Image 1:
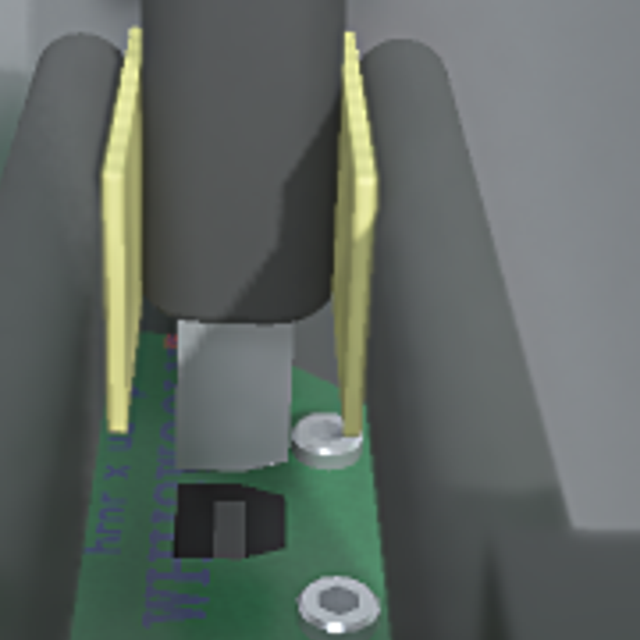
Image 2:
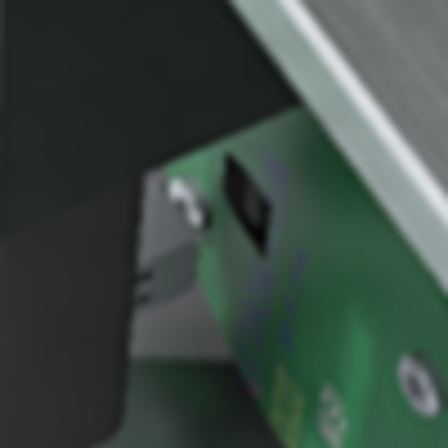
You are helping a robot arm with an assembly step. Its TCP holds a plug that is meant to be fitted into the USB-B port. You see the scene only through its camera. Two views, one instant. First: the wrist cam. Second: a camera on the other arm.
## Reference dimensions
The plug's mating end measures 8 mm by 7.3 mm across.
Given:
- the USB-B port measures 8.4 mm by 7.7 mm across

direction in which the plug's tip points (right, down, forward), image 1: [-0.02, 0.91, 0.41]
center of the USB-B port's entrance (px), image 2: (245, 201)

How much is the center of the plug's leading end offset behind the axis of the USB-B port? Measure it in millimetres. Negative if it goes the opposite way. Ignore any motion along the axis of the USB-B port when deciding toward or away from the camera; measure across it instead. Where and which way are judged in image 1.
-0.1
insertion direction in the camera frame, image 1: [-0.01, 0.91, 0.41]
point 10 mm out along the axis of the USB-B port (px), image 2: (146, 246)
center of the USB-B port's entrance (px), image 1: (230, 520)
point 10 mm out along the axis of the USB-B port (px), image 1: (232, 397)
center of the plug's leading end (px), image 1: (233, 438)

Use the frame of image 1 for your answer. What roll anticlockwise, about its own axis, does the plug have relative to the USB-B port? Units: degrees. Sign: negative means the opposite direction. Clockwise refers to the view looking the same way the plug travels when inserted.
0
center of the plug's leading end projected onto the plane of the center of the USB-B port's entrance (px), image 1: (231, 521)
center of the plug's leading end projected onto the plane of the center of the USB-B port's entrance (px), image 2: (245, 200)
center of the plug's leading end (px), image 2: (178, 230)

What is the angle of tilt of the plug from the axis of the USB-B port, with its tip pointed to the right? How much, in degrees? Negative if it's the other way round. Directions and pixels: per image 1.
0

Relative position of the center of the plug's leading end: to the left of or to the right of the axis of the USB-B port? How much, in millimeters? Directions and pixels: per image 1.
right, 0.1 mm

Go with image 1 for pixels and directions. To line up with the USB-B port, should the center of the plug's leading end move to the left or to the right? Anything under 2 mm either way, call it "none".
none

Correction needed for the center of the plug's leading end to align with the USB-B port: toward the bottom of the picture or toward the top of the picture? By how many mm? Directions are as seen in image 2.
down, 0.1 mm
